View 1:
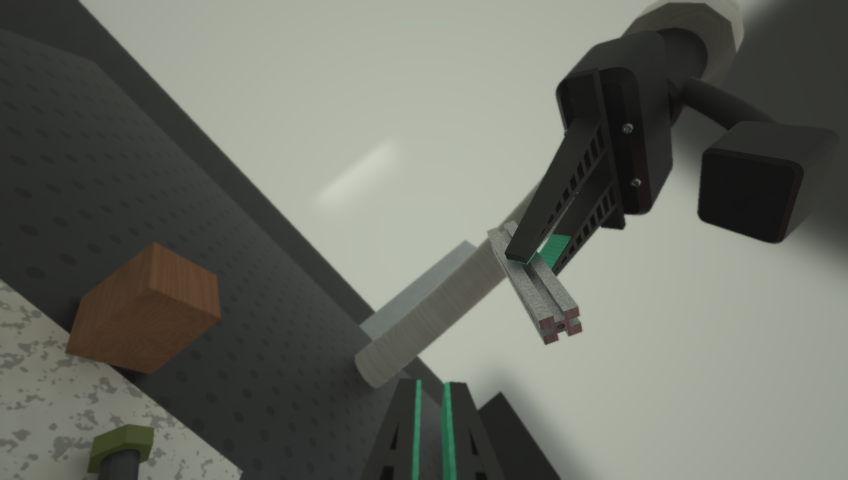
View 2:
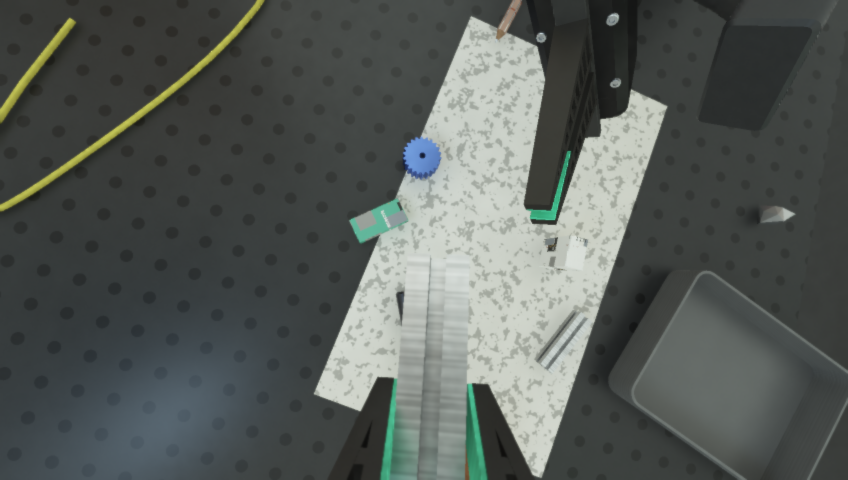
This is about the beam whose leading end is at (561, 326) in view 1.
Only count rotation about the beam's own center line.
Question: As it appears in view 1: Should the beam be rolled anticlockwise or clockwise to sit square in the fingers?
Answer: anticlockwise
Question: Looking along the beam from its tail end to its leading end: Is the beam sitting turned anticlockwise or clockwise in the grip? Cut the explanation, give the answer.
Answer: anticlockwise
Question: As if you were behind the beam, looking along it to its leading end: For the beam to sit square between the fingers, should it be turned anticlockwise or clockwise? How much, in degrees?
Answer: clockwise, 6°
